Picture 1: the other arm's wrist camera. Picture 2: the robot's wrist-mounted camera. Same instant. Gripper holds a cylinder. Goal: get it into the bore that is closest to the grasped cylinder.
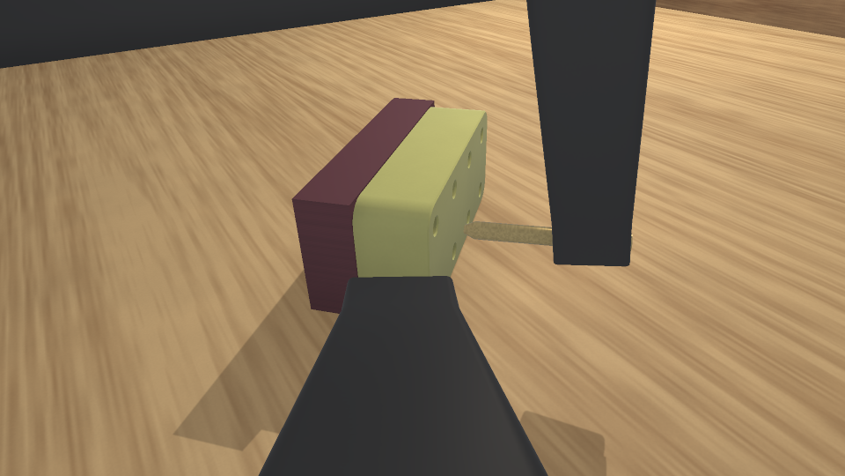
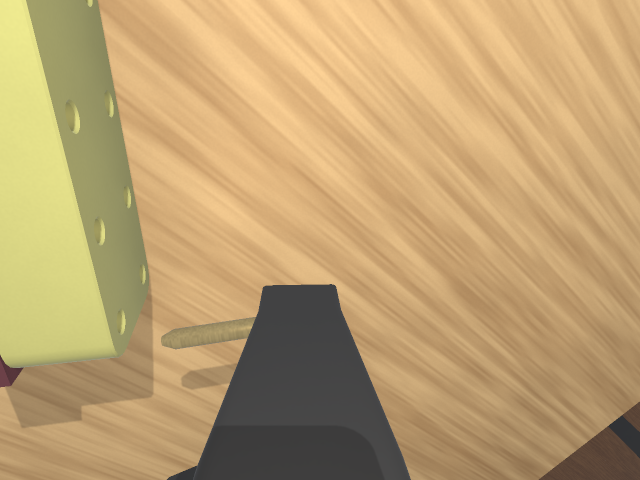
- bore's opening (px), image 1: (435, 226)
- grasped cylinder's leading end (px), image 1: (464, 229)
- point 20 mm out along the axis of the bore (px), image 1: (490, 232)
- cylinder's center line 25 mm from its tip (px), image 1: (537, 235)
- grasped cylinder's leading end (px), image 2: (162, 340)
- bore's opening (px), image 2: (121, 321)
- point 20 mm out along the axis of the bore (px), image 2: (189, 315)
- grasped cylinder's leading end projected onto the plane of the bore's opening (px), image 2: (121, 345)
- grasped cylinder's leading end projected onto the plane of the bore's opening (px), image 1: (431, 225)

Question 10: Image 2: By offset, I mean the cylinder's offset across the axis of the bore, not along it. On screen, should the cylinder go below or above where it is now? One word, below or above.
above

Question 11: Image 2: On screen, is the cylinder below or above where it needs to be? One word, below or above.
below

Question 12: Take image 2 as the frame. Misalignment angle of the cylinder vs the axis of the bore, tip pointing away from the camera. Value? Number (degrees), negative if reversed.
2

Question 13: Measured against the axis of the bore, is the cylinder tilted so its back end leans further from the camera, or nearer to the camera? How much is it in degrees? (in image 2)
nearer, 2 degrees

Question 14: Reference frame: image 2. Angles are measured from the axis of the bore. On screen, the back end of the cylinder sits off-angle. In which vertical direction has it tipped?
Up

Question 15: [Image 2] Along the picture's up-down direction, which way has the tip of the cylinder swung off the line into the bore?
Downward

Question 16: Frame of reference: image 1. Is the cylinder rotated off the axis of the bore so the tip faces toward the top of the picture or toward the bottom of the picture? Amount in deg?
down, 2 degrees

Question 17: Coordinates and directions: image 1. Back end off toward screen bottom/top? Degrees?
Toward screen top, 2°
